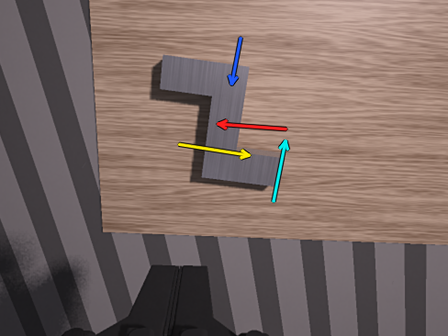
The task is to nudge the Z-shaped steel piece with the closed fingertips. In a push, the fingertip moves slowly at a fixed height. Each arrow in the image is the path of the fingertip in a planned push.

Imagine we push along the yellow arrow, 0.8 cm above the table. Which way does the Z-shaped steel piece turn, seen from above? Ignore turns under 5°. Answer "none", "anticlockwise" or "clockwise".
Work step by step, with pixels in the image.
The push goes from (179, 144) to (248, 155).
In the image, it goes mostly right.
The center of mass is at (224, 122).
The push's line passes below the center of mass.
Pushing right, below the center of mass, turns it counterclockwise.
Answer: anticlockwise
